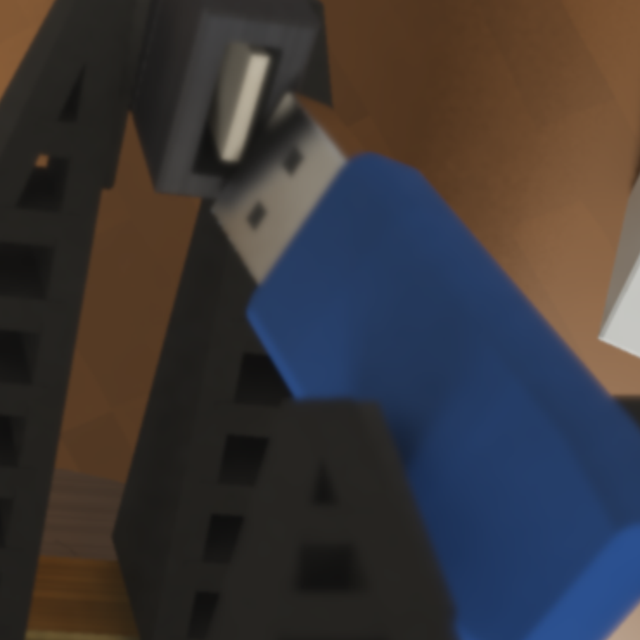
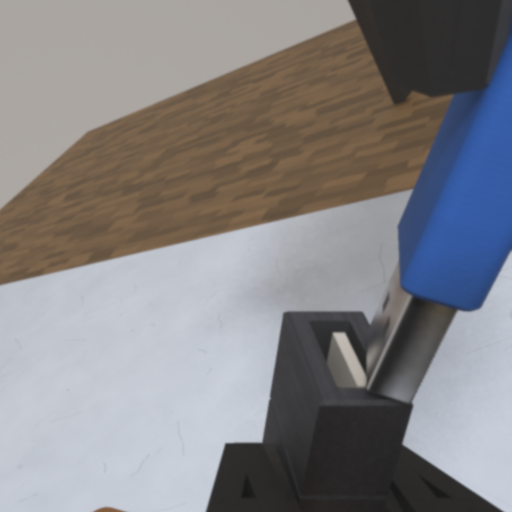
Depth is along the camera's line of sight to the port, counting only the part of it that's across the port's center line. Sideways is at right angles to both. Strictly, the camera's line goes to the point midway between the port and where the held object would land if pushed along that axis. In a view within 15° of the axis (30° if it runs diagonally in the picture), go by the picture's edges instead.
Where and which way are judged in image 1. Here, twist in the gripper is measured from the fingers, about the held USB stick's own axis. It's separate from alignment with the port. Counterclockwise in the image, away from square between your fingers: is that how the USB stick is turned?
No
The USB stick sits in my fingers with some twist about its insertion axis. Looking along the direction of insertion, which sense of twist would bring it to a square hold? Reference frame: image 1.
Counterclockwise
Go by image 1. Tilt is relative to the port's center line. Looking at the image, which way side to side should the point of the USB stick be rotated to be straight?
Right
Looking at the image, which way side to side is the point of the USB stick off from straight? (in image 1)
Left
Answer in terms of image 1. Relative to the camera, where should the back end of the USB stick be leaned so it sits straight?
Toward the camera
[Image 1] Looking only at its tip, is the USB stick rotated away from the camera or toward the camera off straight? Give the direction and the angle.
Toward the camera, 6°
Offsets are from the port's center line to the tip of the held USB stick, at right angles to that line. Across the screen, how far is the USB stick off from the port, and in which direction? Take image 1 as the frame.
1.0 mm to the right
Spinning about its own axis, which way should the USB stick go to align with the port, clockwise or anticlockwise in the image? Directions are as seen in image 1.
It should go anticlockwise.
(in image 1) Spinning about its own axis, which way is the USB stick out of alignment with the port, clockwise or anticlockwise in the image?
It's out clockwise.
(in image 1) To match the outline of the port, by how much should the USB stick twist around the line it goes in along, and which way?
Anticlockwise, 18°.
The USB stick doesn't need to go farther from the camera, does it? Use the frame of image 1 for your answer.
No, it doesn't.
